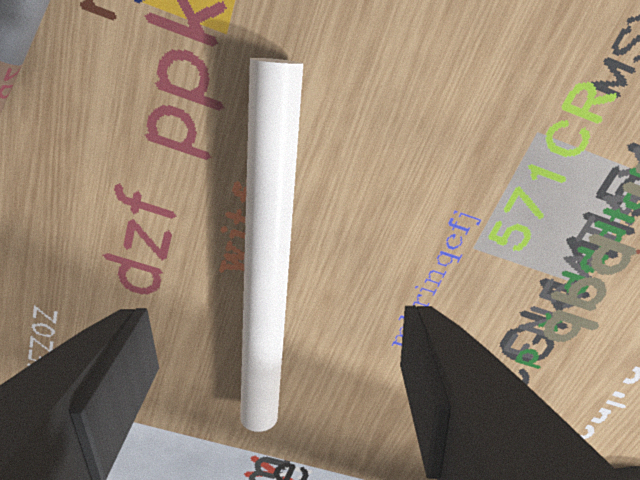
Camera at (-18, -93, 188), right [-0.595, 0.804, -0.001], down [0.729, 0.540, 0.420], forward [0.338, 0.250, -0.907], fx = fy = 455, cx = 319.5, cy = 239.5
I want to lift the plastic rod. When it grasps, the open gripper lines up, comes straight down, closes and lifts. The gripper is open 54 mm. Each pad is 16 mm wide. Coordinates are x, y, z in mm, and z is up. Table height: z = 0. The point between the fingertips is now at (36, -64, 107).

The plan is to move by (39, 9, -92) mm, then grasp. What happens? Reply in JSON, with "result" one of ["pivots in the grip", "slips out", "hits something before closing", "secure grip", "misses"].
{"result": "slips out"}
